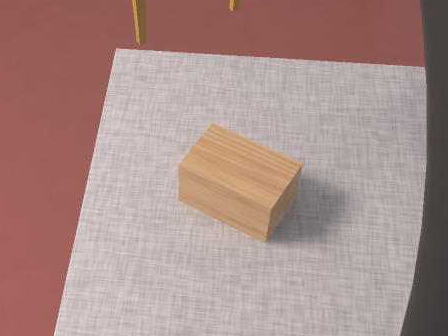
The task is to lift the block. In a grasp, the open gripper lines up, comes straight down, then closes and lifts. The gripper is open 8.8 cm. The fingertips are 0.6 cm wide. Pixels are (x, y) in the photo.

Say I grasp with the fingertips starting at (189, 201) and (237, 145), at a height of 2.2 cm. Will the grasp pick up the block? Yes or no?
Yes
